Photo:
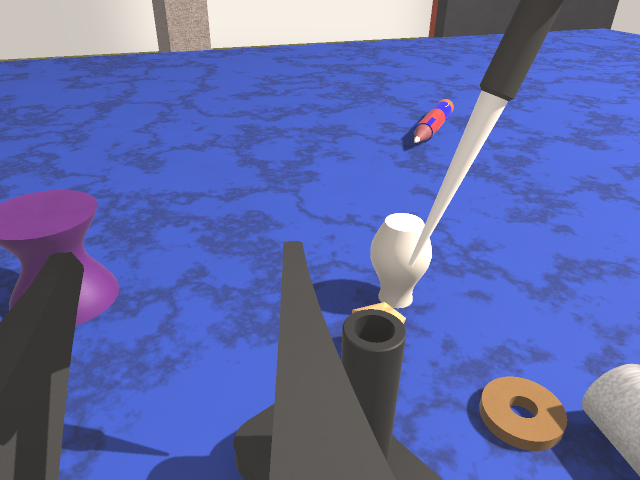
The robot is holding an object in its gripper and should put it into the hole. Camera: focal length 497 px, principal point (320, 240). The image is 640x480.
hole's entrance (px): (374, 328)
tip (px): (410, 265)
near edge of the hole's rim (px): (372, 342)
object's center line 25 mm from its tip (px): (449, 186)
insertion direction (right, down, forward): [-0.02, 0.86, 0.51]
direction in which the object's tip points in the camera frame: [-0.36, 0.86, 0.36]
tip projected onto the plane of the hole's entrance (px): (405, 306)
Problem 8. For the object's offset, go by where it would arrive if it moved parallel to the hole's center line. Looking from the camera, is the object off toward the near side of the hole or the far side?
Far side
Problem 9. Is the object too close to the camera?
No.
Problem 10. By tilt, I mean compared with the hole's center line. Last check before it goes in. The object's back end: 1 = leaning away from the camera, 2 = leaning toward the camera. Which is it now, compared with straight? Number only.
1
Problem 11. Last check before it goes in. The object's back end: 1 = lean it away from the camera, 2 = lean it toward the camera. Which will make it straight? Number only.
2
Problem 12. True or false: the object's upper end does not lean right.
false
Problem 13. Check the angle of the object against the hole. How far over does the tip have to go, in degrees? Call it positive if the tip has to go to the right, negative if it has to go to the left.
+18°
